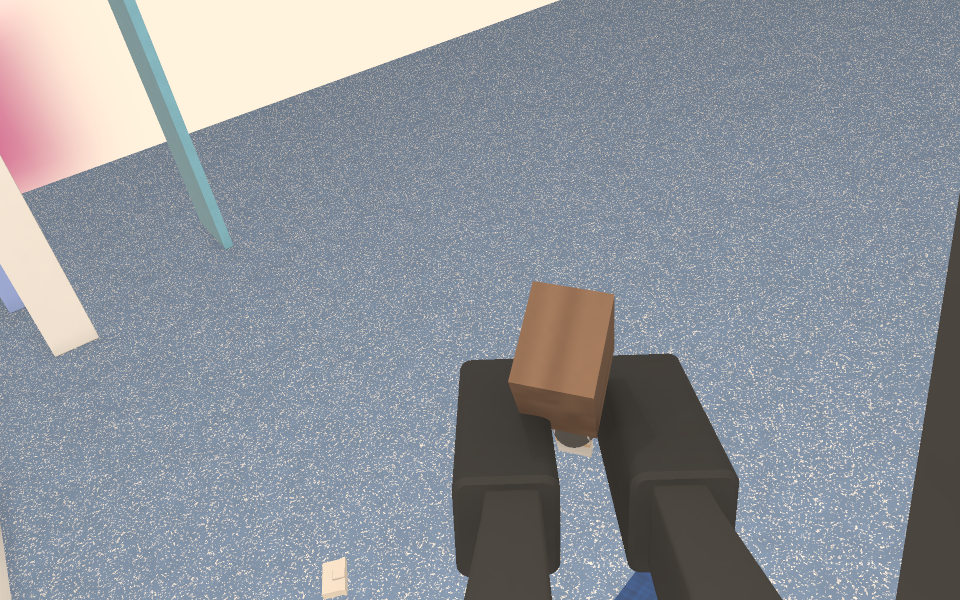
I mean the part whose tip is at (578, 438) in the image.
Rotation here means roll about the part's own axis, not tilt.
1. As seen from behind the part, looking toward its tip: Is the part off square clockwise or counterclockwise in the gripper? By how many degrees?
15 degrees clockwise
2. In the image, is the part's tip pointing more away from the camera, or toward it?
Away
